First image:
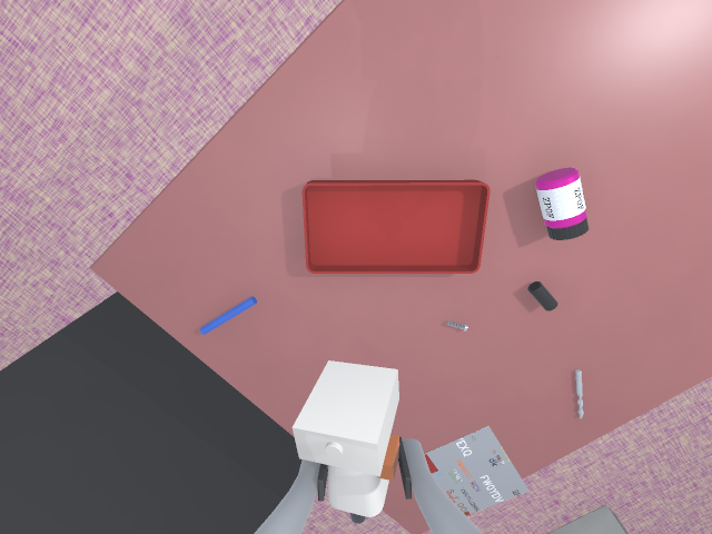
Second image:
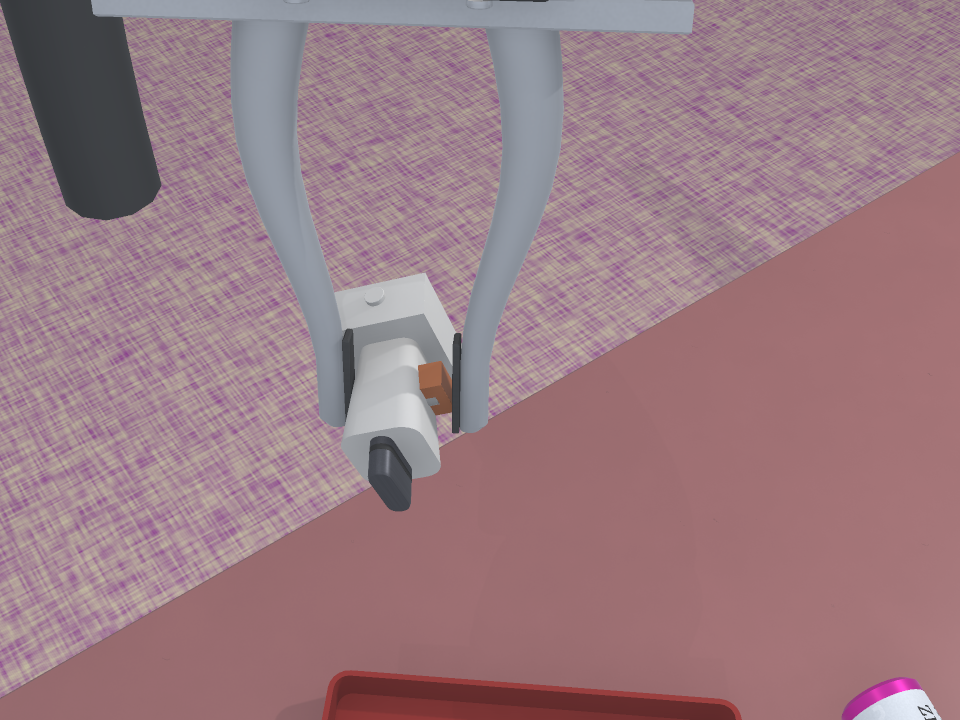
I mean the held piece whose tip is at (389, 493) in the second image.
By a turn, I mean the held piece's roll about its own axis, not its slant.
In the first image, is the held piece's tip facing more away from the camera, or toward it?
Away
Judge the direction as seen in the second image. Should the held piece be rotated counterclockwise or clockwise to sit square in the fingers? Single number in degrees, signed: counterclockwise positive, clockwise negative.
-17
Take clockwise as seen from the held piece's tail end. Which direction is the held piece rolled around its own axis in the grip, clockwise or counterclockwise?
Clockwise
